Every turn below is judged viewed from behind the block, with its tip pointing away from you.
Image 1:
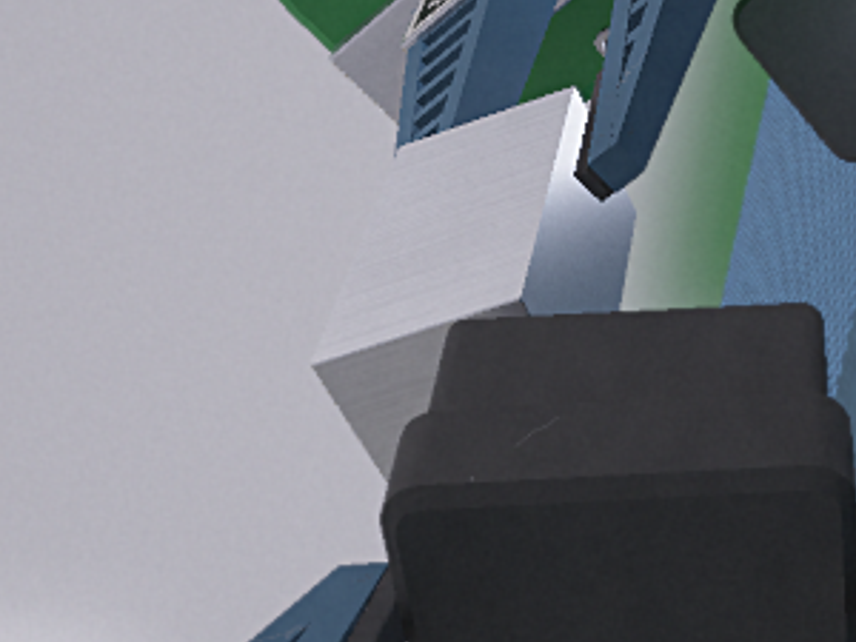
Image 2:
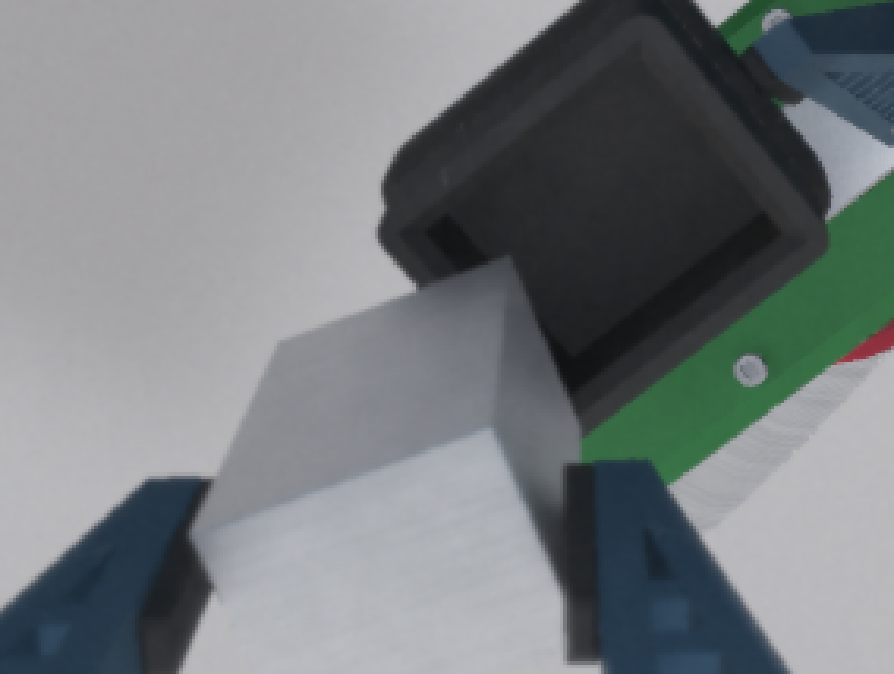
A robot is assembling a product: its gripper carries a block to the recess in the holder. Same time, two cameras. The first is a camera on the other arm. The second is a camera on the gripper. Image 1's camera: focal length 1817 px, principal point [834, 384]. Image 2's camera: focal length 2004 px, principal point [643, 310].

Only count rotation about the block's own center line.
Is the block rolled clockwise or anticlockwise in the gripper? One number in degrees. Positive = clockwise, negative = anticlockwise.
-19
